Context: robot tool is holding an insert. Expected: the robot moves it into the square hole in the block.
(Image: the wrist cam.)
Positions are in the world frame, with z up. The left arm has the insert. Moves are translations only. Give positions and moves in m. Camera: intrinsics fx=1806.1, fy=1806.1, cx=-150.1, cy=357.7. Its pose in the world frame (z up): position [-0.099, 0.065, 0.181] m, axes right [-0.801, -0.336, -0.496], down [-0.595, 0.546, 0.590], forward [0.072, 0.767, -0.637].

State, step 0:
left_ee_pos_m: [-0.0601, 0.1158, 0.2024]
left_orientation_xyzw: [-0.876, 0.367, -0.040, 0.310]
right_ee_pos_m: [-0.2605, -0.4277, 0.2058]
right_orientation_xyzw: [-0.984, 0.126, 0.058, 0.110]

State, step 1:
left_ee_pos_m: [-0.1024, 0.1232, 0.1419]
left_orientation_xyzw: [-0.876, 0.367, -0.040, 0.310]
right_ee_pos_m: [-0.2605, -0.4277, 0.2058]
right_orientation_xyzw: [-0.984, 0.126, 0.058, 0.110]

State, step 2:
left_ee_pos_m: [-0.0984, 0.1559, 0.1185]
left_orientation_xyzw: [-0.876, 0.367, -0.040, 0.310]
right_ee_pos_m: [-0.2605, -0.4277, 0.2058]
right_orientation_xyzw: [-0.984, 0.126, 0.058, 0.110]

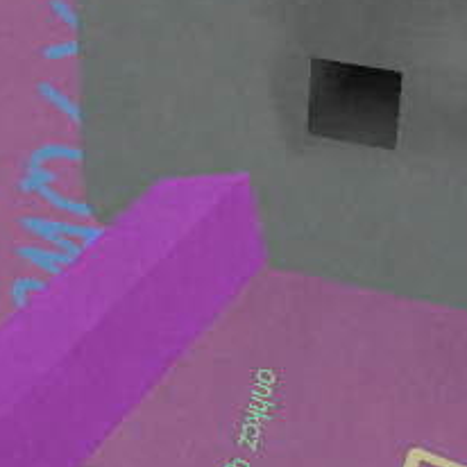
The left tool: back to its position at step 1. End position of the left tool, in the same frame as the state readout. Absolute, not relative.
[-0.1024, 0.1232, 0.1419]
